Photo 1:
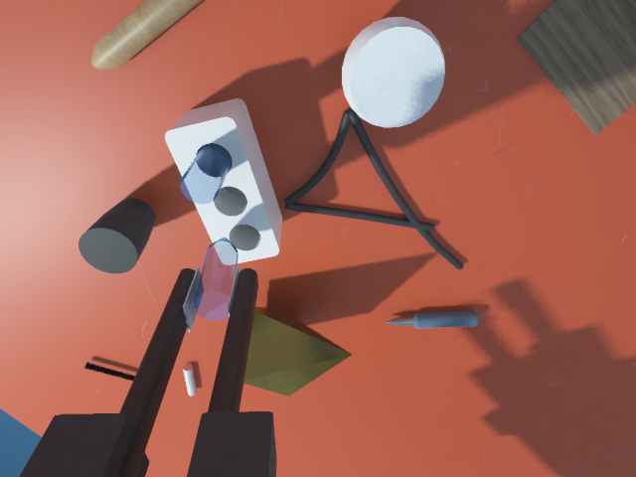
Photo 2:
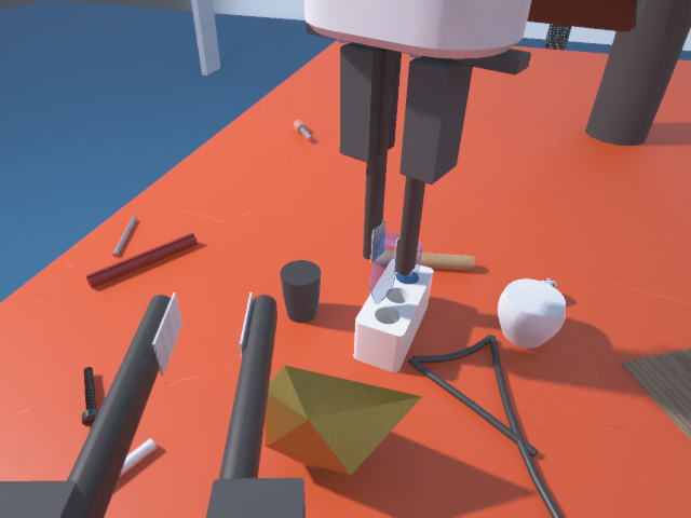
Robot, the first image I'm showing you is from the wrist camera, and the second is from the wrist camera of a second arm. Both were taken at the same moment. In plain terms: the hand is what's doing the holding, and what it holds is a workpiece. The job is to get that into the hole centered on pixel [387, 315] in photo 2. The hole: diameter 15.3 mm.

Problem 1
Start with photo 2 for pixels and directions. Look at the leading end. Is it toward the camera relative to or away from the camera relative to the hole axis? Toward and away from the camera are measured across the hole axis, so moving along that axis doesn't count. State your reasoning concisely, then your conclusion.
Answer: Photo 2: leading end at (376, 302), hole at (387, 315)
Photo 1: leading end at (224, 240), hole at (245, 237)
Let g be the gap along the axis, d the offset away from photo 2's camera, and s the offset to the right in photo 2
s ≈ -7.1 mm
In photo 2 it looks 6.9 mm out along the axis: 0.73 g + 0.68 d + 0.01 s = 6.9
In photo 1 it looks 3.4 mm out along the axis: 0.56 g - 0.57 d - 0.6 s = 3.4
Solving: g = 4.3 mm, d = 5.7 mm
Answer: away
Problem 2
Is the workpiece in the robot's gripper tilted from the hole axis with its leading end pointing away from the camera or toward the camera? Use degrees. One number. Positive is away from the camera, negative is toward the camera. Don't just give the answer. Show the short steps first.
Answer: If it were straight, the workpiece would be seen about 49° from end-on
It's seen about 48° from end-on
Its tail end leans 49 - 48 = 1° toward the camera, so its leading end points away from the camera
Answer: +1
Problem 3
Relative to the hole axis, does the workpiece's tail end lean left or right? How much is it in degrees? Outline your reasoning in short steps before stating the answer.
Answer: Leading end at (376, 302)
30 mm back along its center line: (386, 264)
If it were straight, that would be at (380, 263)
The difference has a component of 6.4 px right
At about 1.76 px/mm, that's 6.4 / 1.76 = 3.6 mm
Its tail end leans asin(3.6 / 30) = 7° that way, so its leading end points left
Answer: right, 7°
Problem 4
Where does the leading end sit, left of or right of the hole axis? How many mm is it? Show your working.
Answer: Leading end at (376, 302), hole at (387, 315)
Gap along the axis ≈ 4.3 mm
Pushed straight in, it lands at (376, 307)
Its miss has a component of 11.7 px left
Scale that way ≈ 1.65 px/mm
Offset = 11.7 / 1.65 = 7.1 mm
Answer: left, 7.1 mm
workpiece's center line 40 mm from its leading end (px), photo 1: (216, 292)
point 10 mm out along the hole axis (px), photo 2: (388, 302)
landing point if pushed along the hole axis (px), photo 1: (225, 235)
